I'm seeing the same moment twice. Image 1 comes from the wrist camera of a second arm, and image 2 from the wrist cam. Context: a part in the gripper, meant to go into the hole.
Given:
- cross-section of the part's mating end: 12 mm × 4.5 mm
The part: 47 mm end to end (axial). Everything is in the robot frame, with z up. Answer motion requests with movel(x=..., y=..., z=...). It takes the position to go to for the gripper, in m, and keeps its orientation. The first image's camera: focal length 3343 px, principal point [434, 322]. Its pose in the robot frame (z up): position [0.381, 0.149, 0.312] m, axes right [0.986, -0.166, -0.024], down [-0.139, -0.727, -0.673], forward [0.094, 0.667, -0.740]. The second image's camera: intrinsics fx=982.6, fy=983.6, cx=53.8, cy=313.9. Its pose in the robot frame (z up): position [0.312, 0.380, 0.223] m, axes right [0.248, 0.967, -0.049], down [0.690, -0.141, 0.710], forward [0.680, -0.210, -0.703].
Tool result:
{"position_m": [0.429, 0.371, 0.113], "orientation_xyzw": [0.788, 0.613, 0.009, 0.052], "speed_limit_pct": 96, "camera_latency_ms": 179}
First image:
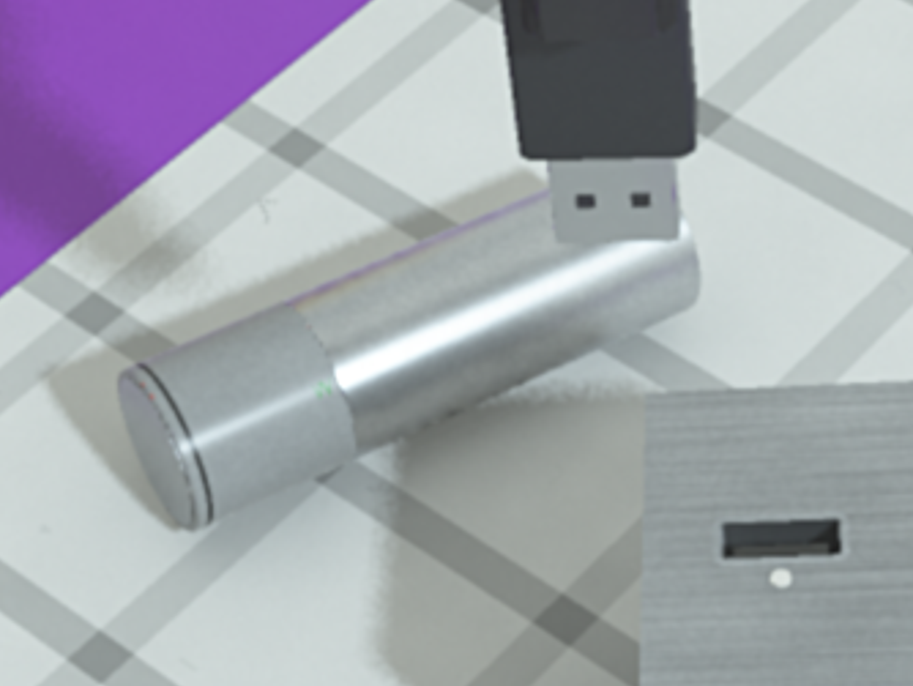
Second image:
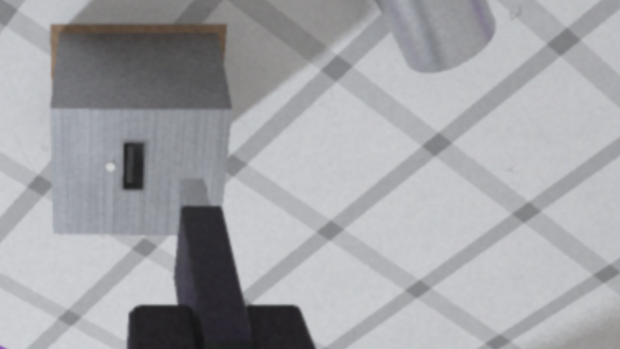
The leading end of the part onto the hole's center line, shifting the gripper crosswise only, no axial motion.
movel(x=0.440, y=0.359, z=0.114)
